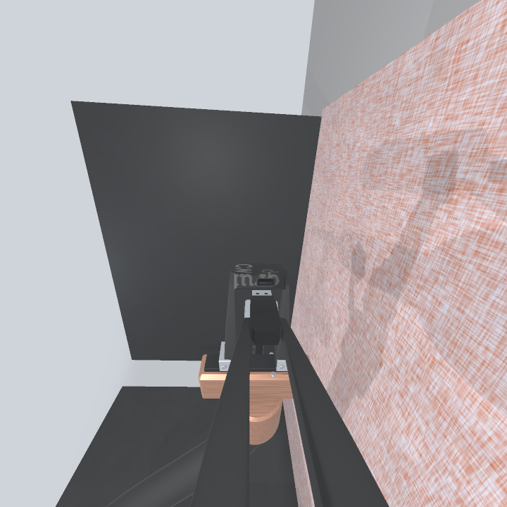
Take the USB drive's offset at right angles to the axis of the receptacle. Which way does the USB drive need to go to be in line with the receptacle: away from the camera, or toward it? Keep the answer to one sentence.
It needs to go away from the camera.
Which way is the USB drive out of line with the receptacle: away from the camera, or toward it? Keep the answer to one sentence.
It is out of line toward the camera.
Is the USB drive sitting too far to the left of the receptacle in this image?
Yes
